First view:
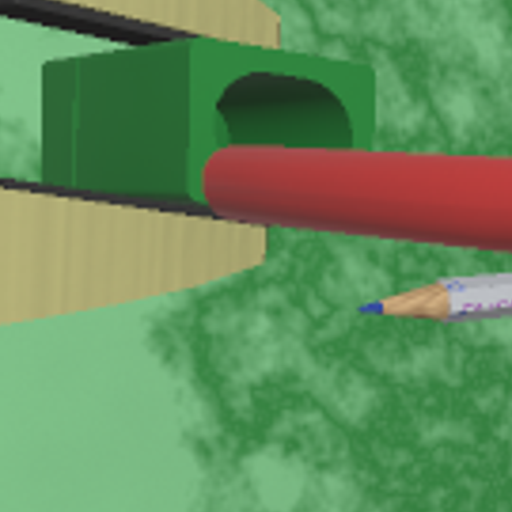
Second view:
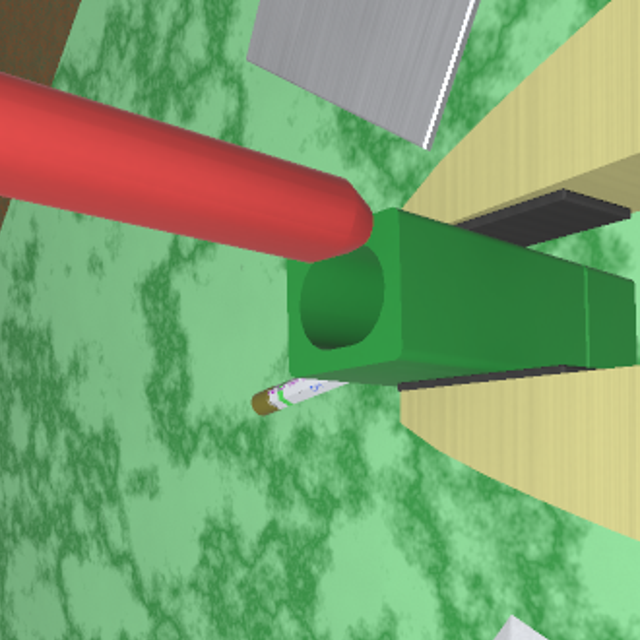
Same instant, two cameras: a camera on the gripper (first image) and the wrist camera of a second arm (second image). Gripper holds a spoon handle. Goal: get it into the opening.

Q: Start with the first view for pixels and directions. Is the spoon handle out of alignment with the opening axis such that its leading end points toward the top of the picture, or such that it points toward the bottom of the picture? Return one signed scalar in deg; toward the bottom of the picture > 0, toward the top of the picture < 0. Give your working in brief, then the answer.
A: Leading end at (237, 182)
30 mm back along its center line: (387, 194)
If it were straight, that would be at (367, 184)
The difference has a component of 11.3 px toward the bottom of the picture
At about 11.01 px/mm, that's 11.3 / 11.01 = 1.0 mm
Its tail end leans asin(1.0 / 30) = 2° that way, so its leading end points toward the top of the picture
So: -2
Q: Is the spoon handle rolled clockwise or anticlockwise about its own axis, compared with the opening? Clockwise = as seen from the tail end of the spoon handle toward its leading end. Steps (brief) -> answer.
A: Across its leading end, its midline runs from (236, 160) to (239, 204)
Matched to the opening, that would run from (238, 160) to (237, 204)
So it's rolled about 6° anticlockwise
So: anticlockwise
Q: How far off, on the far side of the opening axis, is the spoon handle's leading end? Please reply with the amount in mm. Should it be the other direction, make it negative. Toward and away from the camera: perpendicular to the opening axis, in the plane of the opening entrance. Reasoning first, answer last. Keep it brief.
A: The first view: leading end at (237, 182), opening at (285, 131)
The second view: leading end at (354, 229), opening at (339, 297)
Let g be the gap along the axis, d the offset away from the first view's camera, and s the offset downward in the first view
s ≈ 5.3 mm
In the first view it looks -5.5 mm out along the axis: 0.4 g + 0.91 d - 0.03 s = -5.5
In the second view it looks -0.4 mm out along the axis: 0.78 g + 0.57 d + 0.25 s = -0.4
Solving: g = 3.1 mm, d = -7.2 mm
So: -7.2
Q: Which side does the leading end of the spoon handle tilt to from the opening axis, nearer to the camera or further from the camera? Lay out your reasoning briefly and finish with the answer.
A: If it were straight, the spoon handle would be seen about 22° from end-on
It's seen about 26° from end-on
Its tail end leans 26 - 22 = 4° further from the camera, so its leading end points nearer to the camera
So: nearer
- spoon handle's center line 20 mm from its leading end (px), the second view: (182, 184)
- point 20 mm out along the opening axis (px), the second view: (185, 269)
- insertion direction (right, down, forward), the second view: [0.69, 0.00, 0.73]
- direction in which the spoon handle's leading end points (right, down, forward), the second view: [0.74, 0.02, 0.68]
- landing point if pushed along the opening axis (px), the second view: (373, 234)
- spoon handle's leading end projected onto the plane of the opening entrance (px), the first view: (227, 182)
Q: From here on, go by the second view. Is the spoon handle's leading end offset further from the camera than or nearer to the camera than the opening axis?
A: nearer
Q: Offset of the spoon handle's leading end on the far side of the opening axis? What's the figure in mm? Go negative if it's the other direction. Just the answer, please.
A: -3.9
